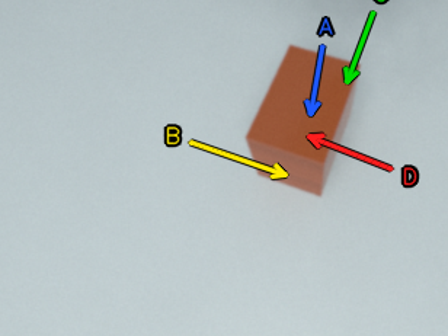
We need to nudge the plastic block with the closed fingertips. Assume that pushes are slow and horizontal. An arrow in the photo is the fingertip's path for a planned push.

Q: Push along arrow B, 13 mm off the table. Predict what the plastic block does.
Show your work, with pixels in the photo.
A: The push goes from [191, 142] to [285, 174].
In the photo, it goes mostly right.
The center of mass is at [306, 123]. Projected to the push's height, it's at [306, 133].
The push's line passes below the center of mass.
Pushing right, below the center of mass, turns it counterclockwise.
Answer: It slides, and turns counterclockwise by about 40° (seen from above).
